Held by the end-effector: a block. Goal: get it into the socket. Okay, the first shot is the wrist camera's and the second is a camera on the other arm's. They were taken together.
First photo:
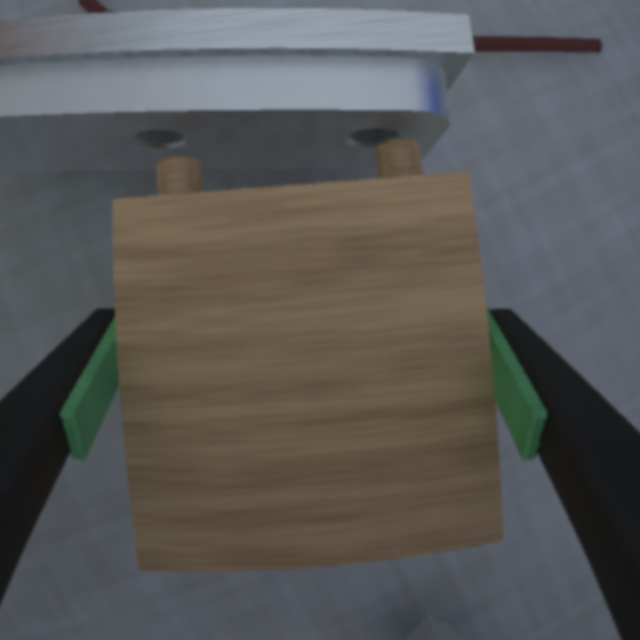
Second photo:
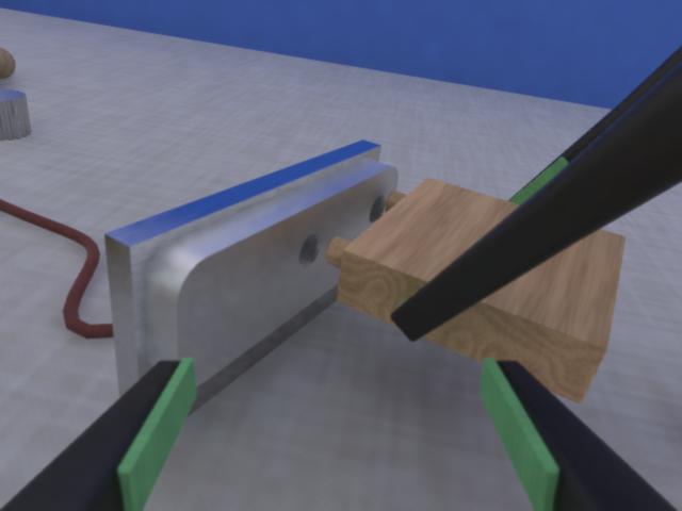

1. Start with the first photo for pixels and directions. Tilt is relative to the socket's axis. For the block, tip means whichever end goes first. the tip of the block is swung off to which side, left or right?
left

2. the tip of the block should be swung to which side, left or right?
right

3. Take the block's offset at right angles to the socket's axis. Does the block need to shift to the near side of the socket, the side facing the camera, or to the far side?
far

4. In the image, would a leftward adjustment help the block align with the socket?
Yes
